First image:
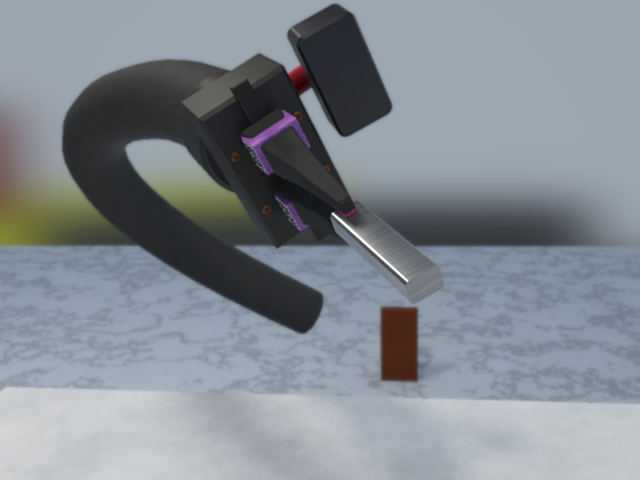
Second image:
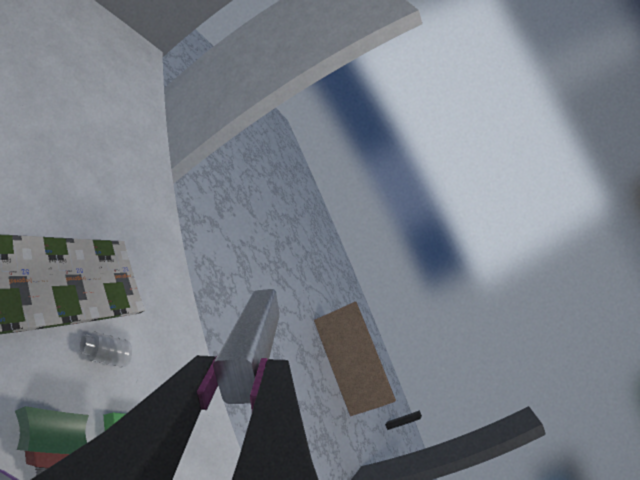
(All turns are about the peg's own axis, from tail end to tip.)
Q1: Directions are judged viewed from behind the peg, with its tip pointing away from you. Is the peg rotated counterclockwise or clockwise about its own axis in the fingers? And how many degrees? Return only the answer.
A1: counterclockwise, 6.8°
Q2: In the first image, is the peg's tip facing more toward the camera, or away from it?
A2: toward
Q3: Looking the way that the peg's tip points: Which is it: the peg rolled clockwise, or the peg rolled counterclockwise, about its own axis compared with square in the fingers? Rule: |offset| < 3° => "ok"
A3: counterclockwise
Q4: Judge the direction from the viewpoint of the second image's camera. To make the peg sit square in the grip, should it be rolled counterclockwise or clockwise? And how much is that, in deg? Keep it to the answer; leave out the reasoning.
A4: clockwise, 6.8°
